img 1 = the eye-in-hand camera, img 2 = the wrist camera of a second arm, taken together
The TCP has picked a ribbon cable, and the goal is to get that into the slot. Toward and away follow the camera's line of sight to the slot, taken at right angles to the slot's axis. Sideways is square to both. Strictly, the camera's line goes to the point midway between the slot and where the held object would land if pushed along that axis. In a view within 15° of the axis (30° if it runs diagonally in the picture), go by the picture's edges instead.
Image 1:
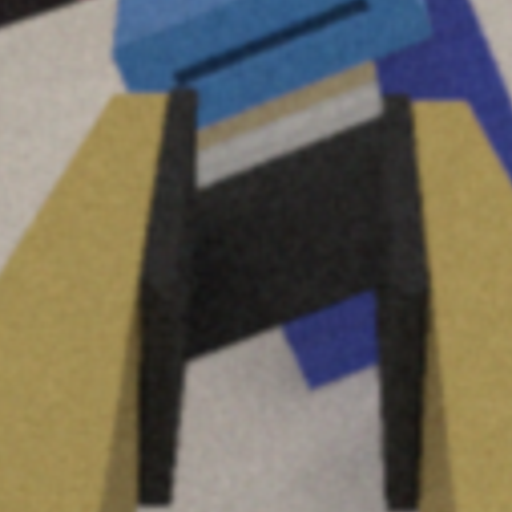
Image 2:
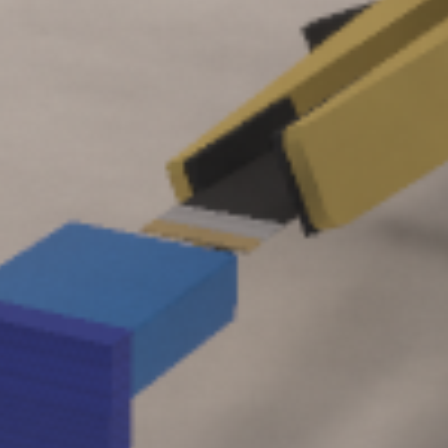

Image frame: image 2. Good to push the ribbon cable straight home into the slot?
Yes. It's lined up and straight, so push it straight in.
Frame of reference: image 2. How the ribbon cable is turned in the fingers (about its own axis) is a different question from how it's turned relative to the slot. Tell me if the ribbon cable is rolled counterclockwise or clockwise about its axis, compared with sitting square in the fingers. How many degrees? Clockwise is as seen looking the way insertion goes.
Counterclockwise, 24°
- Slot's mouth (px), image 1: [271, 43]
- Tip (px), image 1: [275, 102]
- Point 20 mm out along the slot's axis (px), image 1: [277, 146]
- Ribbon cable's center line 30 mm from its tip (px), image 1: [287, 290]
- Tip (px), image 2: [193, 241]
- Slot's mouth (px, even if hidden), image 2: [150, 270]
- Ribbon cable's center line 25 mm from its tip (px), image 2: [280, 180]
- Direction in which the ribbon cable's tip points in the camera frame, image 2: [-0.52, 0.39, -0.76]
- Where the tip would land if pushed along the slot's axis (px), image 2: [150, 271]
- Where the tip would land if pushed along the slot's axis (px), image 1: [272, 45]
